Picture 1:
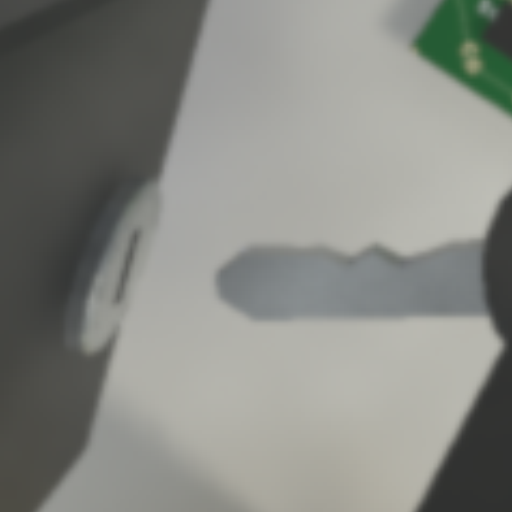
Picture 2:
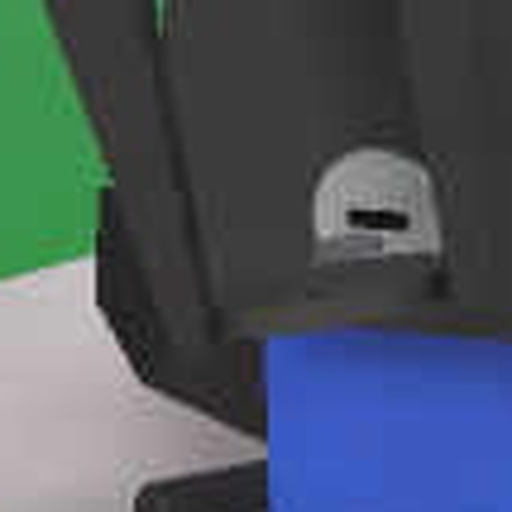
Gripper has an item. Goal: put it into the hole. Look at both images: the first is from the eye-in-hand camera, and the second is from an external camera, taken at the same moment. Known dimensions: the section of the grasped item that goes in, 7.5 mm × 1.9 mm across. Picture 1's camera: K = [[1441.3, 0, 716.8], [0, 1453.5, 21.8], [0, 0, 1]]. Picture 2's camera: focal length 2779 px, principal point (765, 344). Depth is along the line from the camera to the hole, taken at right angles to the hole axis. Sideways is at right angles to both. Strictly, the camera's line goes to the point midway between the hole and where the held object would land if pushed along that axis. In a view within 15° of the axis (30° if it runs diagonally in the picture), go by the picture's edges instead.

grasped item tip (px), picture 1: (220, 282)
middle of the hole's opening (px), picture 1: (126, 267)
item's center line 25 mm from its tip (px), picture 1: (475, 277)
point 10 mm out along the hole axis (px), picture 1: (228, 296)
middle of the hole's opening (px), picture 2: (377, 220)
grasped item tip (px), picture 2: (354, 240)
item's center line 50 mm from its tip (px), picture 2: (328, 313)
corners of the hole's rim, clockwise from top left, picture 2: (346, 207), (408, 212), (408, 232), (347, 227)
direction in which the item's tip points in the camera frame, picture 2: [-0.09, -0.18, 0.98]
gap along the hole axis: 8.7 mm
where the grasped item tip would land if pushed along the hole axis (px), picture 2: (384, 225)
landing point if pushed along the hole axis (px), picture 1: (131, 256)

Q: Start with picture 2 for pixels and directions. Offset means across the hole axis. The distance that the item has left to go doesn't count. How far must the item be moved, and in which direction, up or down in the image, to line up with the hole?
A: 1.0 mm up

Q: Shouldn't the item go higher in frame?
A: Yes

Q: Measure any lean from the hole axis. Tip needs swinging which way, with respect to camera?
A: Toward the camera.

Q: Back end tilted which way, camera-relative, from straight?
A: Toward the camera.

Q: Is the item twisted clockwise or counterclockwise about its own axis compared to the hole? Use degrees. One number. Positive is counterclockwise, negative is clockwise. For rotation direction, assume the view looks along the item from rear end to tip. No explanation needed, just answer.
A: 11

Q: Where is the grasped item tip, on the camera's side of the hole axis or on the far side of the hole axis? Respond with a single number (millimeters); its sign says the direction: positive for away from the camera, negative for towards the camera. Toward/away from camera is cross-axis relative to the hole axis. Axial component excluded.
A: -0.4

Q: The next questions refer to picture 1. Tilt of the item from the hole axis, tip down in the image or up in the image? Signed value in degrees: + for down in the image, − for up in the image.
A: 16
